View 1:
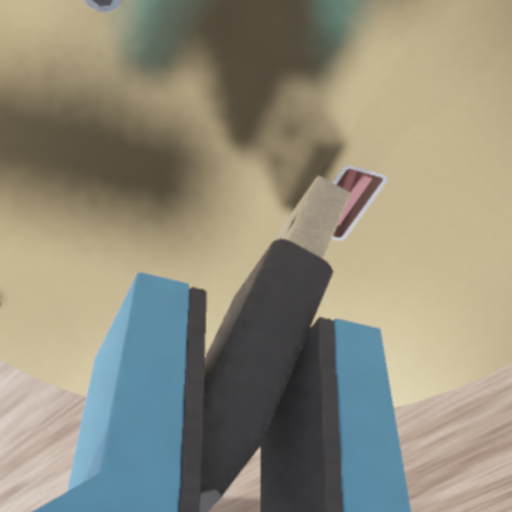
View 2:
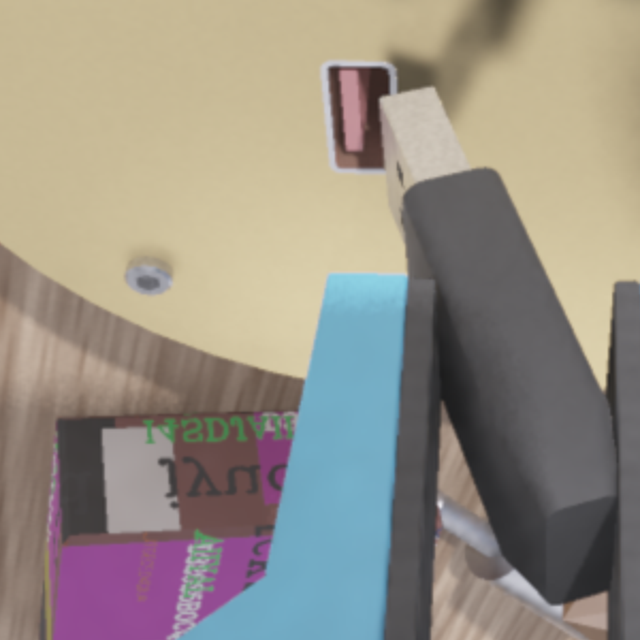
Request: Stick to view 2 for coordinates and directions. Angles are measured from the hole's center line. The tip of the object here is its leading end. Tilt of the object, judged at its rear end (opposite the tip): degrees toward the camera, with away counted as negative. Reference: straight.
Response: 8.5°
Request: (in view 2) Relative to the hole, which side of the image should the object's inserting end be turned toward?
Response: Right
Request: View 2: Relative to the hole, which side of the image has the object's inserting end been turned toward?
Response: Left
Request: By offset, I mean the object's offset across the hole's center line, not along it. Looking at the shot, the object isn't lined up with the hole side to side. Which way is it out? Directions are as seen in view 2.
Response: Right
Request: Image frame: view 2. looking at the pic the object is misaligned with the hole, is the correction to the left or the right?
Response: to the left
